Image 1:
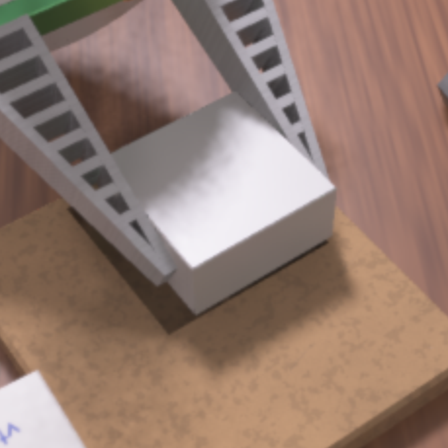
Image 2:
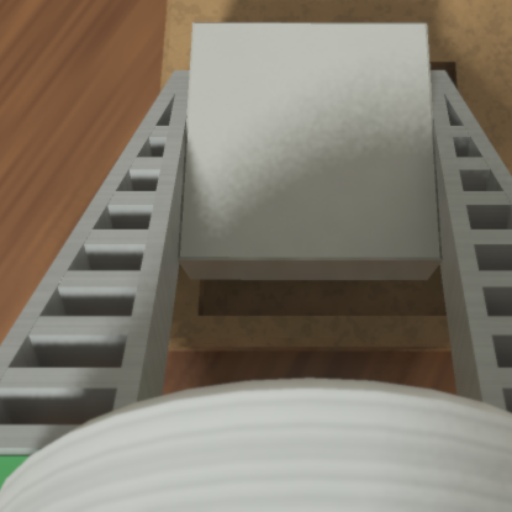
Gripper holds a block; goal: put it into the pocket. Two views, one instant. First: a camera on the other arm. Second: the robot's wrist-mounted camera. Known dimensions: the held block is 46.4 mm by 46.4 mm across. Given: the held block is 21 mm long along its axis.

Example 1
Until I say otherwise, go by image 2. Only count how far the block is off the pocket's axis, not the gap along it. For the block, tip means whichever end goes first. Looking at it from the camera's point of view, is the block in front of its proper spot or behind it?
behind
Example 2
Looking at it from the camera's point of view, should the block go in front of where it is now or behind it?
front
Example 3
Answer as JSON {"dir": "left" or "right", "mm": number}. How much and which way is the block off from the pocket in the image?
{"dir": "left", "mm": 5.5}
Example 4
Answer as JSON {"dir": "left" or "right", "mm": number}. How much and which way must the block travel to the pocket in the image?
{"dir": "right", "mm": 5.5}
